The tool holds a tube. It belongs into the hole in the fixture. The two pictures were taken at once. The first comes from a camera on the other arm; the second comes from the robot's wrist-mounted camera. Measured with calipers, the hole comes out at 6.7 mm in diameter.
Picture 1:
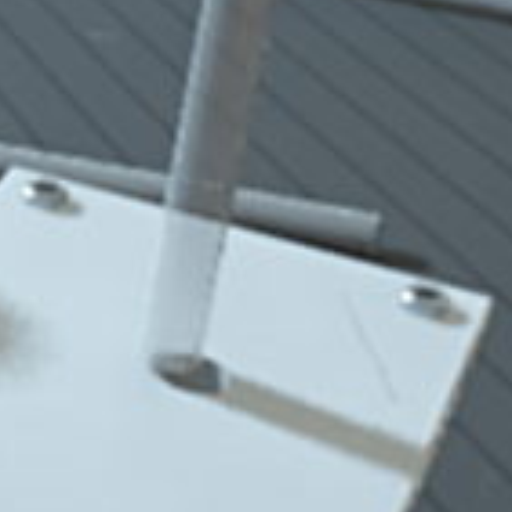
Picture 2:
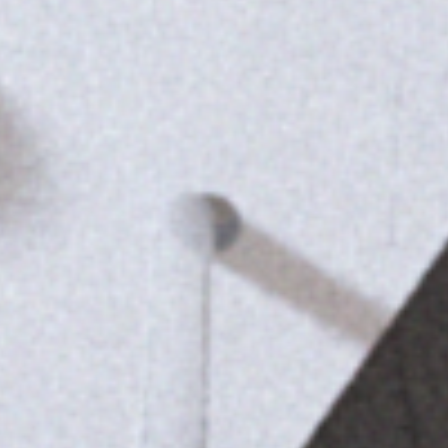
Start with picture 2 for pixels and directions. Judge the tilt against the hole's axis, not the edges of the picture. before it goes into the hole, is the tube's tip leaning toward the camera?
no

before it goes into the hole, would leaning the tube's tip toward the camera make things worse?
no

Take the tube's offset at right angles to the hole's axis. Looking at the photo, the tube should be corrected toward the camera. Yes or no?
No

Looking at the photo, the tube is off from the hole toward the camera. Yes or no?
Yes

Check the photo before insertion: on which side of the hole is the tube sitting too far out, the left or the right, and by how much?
The left, 2.3 mm

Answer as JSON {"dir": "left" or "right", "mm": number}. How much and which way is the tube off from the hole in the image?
{"dir": "left", "mm": 2.3}

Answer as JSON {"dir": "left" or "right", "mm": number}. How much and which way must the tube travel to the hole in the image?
{"dir": "right", "mm": 2.3}
